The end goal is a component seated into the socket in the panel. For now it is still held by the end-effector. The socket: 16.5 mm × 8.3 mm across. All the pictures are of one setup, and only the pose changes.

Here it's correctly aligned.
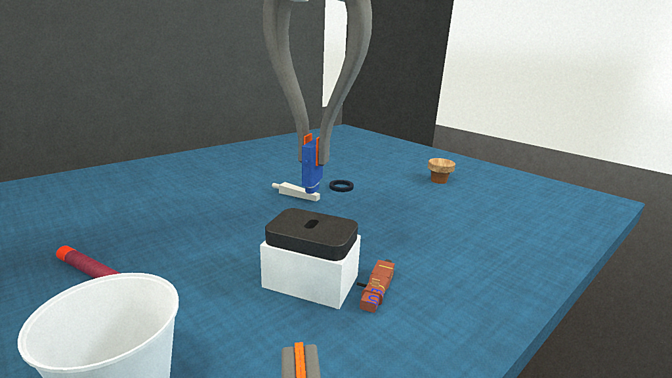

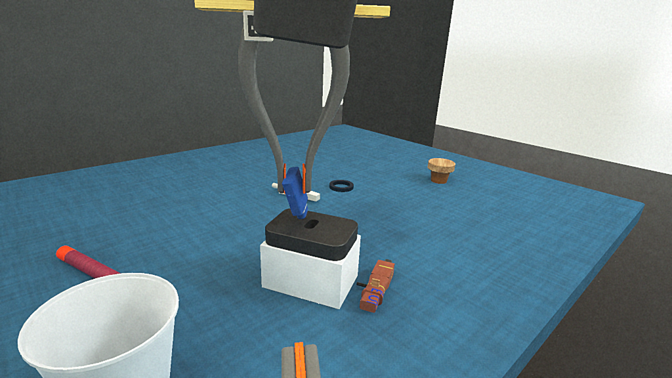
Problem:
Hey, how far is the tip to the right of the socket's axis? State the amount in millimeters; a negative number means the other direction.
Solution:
-7

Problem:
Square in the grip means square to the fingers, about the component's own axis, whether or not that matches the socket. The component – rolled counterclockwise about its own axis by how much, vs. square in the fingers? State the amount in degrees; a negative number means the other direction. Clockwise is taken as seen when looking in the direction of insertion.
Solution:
-16

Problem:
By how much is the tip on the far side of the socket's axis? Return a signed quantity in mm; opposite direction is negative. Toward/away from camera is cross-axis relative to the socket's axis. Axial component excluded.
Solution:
9
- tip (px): (302, 213)
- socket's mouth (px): (311, 224)
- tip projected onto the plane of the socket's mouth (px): (302, 218)

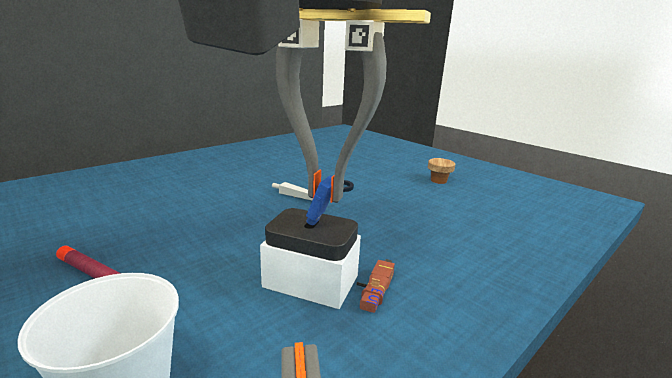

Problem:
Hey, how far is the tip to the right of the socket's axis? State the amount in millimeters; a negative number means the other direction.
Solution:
1

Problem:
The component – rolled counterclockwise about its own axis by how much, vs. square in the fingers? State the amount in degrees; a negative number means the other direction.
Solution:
1

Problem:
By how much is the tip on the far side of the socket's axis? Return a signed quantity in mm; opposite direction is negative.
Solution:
2
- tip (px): (312, 220)
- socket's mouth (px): (311, 224)
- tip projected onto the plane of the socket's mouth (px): (312, 222)

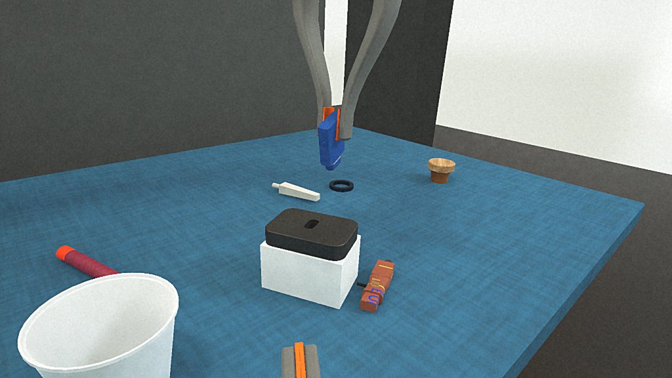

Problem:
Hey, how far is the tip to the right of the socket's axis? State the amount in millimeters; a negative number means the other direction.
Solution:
15

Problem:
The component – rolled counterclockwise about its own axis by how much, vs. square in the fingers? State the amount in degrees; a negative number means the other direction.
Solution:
3

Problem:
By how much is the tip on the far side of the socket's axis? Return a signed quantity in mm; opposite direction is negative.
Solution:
-5
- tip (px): (333, 164)
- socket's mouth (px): (311, 224)
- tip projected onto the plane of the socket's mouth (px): (330, 227)

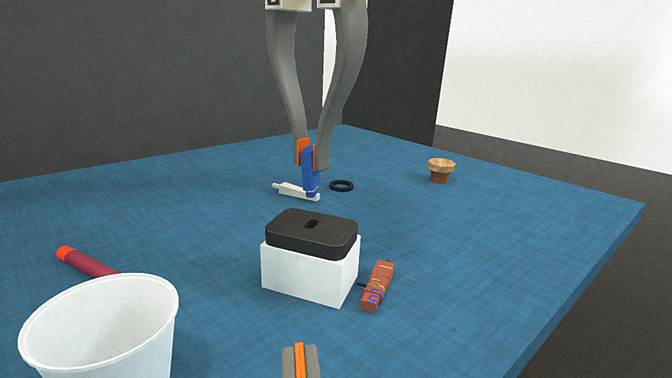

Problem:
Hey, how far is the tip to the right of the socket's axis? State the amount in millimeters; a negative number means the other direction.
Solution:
0

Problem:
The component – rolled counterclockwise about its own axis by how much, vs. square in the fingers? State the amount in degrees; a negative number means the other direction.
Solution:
29

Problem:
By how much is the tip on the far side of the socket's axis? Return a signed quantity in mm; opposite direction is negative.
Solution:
5
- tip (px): (312, 194)
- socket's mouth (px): (311, 224)
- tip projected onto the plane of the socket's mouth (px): (311, 221)

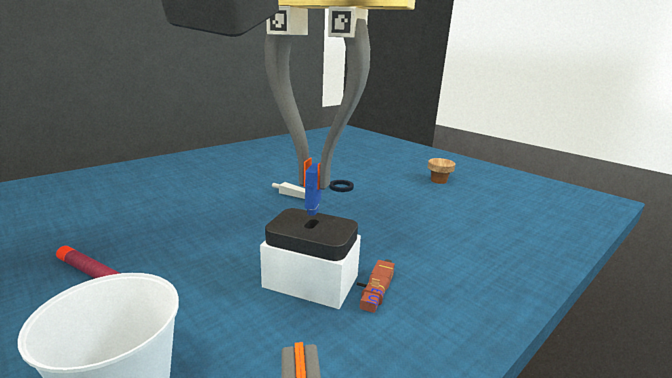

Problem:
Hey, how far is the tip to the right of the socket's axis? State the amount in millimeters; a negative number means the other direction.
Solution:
1

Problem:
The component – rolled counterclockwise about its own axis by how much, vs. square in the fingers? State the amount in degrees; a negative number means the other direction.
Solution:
9

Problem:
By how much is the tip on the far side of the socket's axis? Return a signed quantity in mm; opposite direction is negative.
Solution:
6
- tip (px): (312, 211)
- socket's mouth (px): (311, 224)
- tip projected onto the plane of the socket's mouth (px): (312, 220)

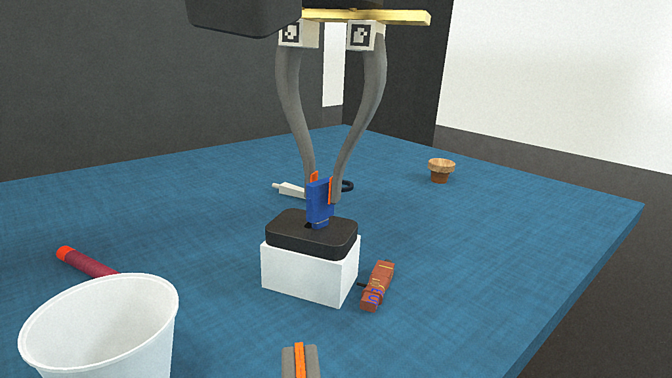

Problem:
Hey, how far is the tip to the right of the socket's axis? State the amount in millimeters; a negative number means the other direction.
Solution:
7

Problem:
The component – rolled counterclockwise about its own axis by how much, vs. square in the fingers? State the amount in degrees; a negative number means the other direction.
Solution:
-25

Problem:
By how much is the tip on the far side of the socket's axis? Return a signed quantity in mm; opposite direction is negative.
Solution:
-3
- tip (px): (320, 225)
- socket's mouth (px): (311, 224)
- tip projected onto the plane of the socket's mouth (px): (320, 225)

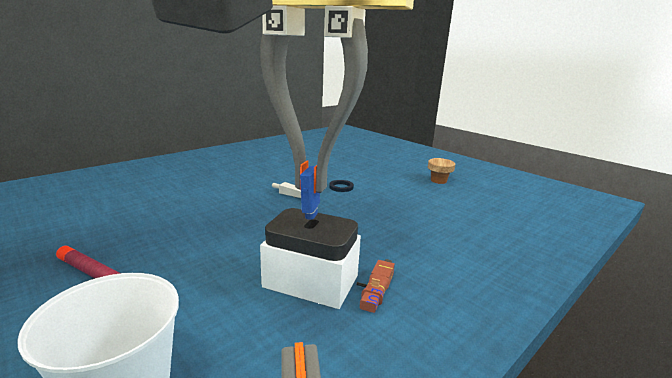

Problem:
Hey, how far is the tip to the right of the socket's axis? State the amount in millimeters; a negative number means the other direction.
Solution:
0

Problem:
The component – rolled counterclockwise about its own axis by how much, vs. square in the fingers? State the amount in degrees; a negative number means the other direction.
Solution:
5

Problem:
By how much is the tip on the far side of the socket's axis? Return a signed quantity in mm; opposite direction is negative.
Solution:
0
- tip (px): (311, 215)
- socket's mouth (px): (311, 224)
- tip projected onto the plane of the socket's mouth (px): (311, 224)
